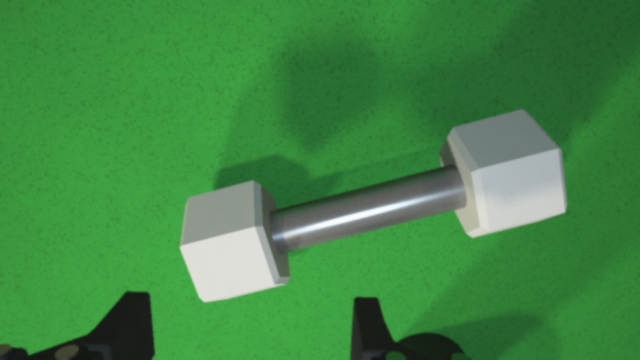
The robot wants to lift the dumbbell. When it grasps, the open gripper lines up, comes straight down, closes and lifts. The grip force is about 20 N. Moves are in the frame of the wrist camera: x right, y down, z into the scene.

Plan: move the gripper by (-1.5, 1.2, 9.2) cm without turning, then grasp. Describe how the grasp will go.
It slips out of the fingers as they lift.

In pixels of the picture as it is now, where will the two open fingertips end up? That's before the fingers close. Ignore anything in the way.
(198, 283) and (309, 286)

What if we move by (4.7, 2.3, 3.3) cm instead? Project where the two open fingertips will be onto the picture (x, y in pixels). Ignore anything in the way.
(311, 352) and (465, 355)

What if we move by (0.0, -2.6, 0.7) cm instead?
(162, 236) and (349, 241)

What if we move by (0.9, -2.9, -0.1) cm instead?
(183, 228) and (382, 233)

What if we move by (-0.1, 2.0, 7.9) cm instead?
(218, 306) and (337, 309)
